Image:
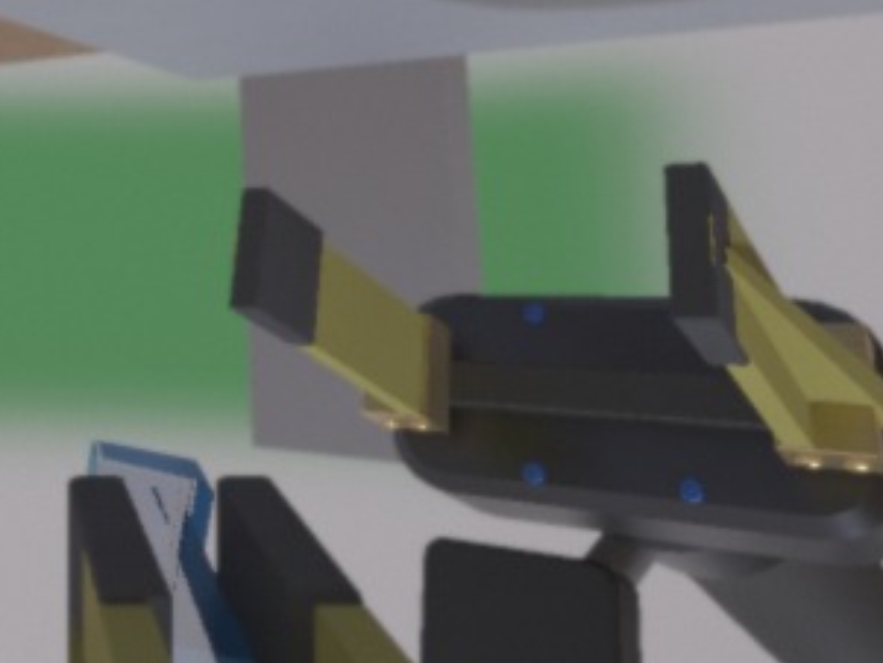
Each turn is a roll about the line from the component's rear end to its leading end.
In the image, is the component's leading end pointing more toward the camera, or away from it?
Away

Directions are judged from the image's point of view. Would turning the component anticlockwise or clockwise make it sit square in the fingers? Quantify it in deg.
Anticlockwise, 10°

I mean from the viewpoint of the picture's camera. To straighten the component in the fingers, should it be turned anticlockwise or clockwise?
Anticlockwise

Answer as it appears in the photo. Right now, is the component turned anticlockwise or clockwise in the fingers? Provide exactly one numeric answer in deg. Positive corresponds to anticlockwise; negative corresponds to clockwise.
-10
